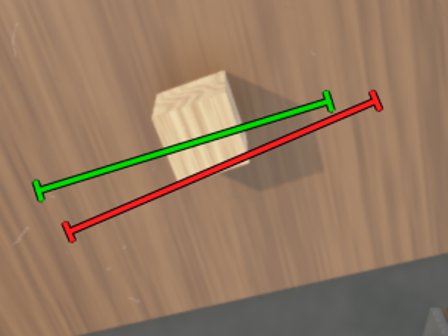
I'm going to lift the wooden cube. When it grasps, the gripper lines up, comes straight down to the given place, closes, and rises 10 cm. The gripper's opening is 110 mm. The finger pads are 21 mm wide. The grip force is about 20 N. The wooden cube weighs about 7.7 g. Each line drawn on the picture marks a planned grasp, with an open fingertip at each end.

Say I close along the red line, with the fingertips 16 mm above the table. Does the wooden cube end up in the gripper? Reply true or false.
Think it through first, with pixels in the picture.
Open fingertips: (68, 231) and (375, 100)
Way in: clear.
The fingers overlap it by 7 mm from their tips.
Width at the pads: 23 mm
Once gripped, the pads press on it head-on.
Weight: about 7.7 g
Center of mass: (201, 127), 9 mm horizontally from the middle of where it's gripped
The pads can hold that.
Answer: true
